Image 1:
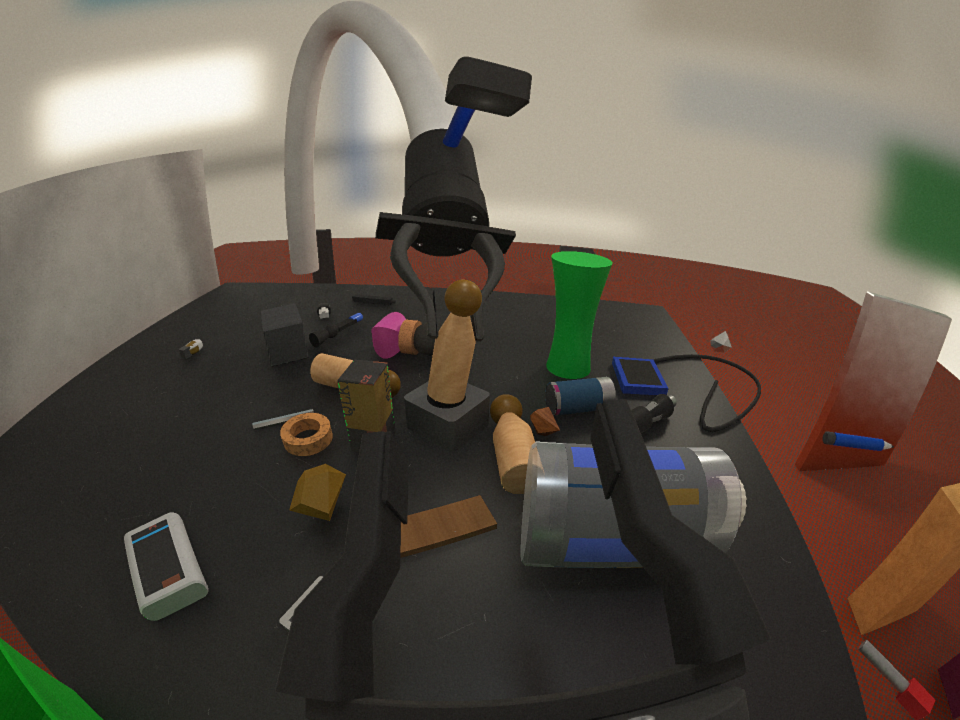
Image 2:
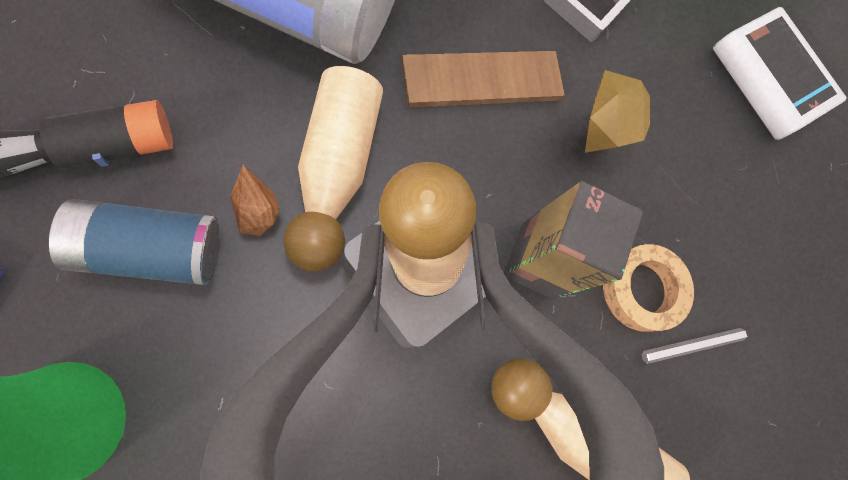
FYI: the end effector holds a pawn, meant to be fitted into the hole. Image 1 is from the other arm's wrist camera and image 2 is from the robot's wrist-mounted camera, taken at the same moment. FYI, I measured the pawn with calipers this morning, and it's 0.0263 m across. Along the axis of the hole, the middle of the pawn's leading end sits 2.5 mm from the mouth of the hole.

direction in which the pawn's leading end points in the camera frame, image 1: [-0.19, 0.90, 0.40]
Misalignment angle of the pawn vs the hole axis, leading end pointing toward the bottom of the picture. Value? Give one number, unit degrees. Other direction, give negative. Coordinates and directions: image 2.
-1
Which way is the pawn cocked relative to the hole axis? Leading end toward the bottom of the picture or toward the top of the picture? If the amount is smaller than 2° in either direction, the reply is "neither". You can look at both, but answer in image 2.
neither
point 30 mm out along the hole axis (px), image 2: (442, 243)
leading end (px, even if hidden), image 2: (428, 260)
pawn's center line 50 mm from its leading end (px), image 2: (427, 229)
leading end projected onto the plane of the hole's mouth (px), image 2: (427, 261)
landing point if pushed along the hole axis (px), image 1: (445, 396)
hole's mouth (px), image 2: (426, 260)
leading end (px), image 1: (445, 393)
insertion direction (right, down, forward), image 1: [-0.02, 0.88, 0.47]
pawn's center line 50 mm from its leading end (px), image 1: (457, 327)
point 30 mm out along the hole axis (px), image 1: (445, 359)
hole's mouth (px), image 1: (446, 397)
